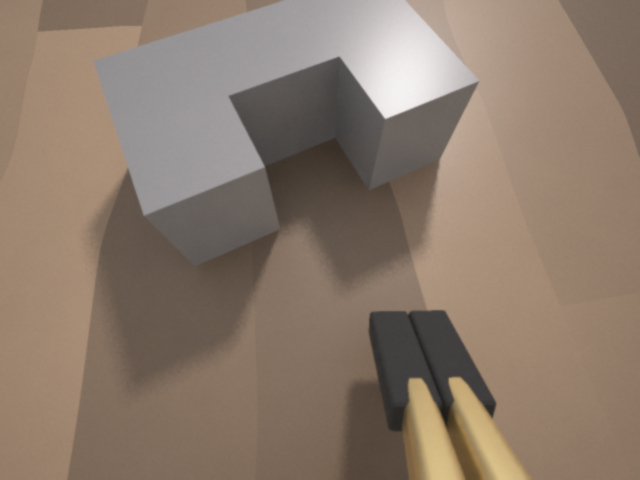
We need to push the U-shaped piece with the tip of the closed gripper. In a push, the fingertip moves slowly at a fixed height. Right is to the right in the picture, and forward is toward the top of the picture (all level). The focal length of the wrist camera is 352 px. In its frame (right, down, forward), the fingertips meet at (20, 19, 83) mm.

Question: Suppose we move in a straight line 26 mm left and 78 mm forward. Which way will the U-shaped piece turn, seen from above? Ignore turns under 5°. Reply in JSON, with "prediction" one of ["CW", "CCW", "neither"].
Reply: {"prediction": "CCW"}

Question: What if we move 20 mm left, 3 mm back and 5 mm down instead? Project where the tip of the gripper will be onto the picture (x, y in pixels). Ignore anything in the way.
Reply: (320, 338)
